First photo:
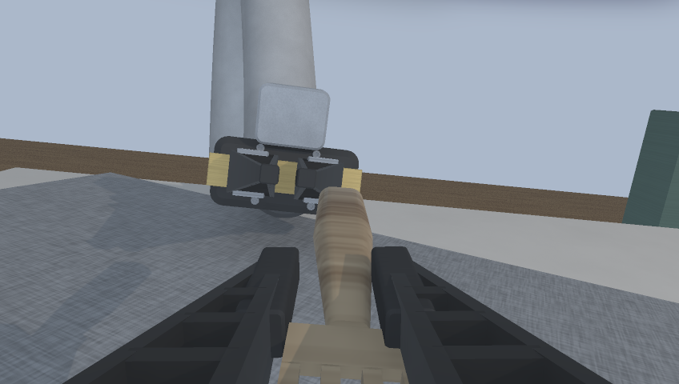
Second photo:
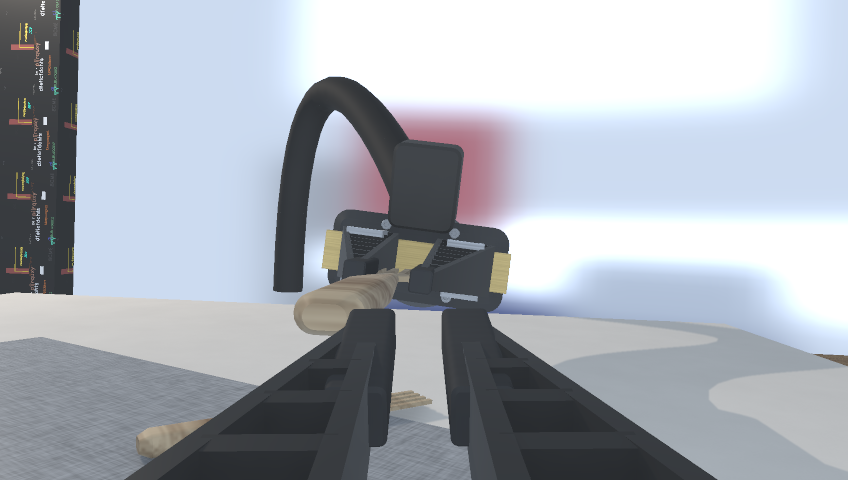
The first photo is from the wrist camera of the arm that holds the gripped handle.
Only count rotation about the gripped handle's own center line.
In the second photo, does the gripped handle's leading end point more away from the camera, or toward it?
Toward
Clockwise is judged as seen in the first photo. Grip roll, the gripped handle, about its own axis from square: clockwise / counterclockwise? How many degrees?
Clockwise, 5 degrees
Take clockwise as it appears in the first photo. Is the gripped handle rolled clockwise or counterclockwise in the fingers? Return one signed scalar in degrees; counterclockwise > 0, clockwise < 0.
-5
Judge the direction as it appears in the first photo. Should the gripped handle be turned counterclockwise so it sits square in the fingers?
Yes
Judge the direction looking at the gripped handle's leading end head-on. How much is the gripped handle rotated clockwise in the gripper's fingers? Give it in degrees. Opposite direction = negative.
-5
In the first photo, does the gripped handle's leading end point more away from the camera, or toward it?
Away
